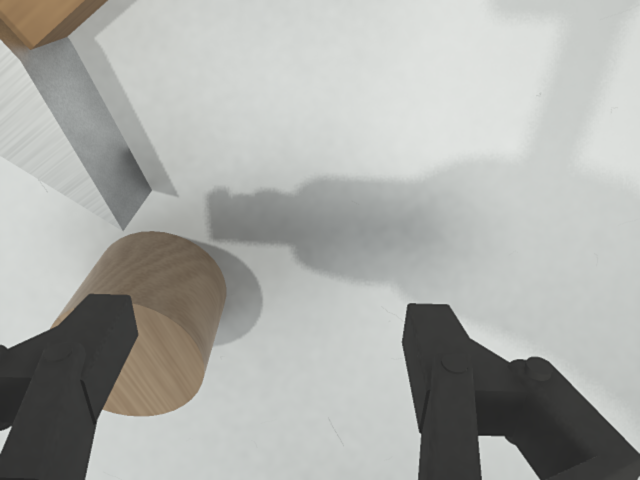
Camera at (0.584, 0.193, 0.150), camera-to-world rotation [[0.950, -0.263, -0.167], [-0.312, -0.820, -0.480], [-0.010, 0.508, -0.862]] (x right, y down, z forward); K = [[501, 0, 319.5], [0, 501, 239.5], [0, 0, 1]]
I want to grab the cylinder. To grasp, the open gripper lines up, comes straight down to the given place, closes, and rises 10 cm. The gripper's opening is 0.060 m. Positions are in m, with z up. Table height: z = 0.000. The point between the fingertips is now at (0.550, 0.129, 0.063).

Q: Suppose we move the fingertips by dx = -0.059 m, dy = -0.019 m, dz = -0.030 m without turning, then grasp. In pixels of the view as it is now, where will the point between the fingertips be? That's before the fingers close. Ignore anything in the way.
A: (124, 349)

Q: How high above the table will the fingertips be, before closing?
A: 0.033 m

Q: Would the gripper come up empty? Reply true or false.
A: false

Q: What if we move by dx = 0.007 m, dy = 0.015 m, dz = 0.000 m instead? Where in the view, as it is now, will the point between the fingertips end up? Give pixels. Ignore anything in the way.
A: (277, 258)

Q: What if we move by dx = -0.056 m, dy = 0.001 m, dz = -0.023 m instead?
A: (89, 312)

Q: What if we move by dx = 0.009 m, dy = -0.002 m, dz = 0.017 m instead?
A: (306, 371)
